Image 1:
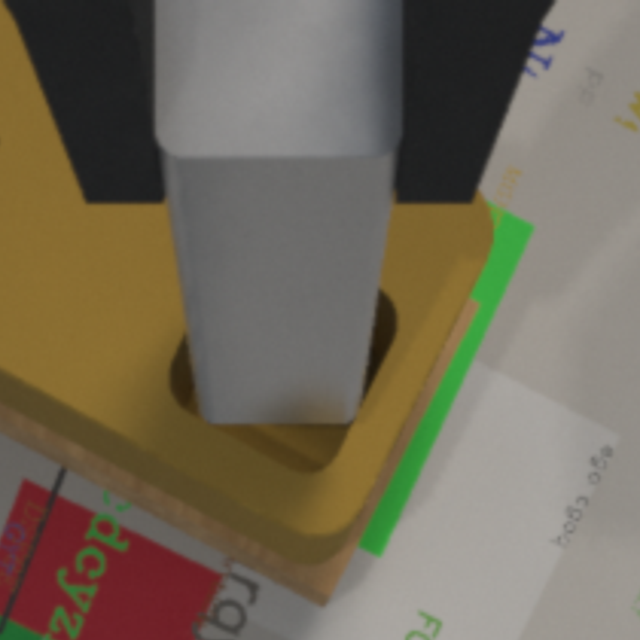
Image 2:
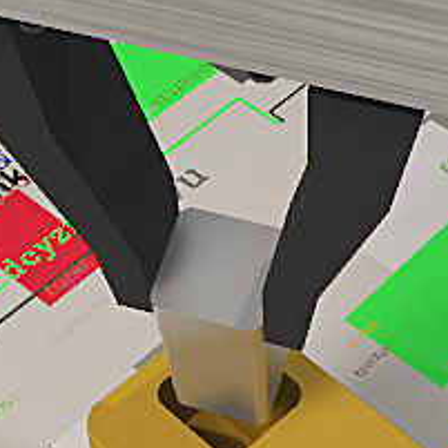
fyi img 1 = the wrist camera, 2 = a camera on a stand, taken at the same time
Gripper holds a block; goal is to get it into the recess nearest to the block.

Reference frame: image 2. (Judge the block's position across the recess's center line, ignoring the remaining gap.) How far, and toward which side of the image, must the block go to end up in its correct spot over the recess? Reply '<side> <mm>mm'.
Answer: left 0.9mm

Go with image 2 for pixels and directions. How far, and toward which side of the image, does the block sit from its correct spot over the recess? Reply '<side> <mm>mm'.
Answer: right 0.9mm

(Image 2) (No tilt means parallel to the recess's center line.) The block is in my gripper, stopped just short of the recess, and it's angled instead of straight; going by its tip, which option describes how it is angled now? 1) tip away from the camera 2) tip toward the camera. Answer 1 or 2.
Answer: 1

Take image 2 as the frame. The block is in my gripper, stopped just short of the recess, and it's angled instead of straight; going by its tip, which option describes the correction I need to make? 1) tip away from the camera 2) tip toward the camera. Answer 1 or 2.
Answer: 2

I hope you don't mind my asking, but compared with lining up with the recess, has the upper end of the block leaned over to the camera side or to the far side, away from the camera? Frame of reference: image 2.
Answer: Camera side

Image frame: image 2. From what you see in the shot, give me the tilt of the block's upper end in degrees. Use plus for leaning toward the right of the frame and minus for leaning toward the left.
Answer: -4°

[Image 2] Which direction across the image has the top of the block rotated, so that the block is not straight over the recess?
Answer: Left

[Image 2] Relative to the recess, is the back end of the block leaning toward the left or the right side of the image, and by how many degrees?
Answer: Toward the left side, 4 degrees

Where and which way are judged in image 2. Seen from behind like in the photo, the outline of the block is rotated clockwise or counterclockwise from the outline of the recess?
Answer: counterclockwise

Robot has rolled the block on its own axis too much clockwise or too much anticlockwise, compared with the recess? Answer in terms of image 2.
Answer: anticlockwise

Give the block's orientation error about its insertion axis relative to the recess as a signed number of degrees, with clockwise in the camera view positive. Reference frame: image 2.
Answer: -28°

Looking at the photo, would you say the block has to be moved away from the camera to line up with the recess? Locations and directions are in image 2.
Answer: No
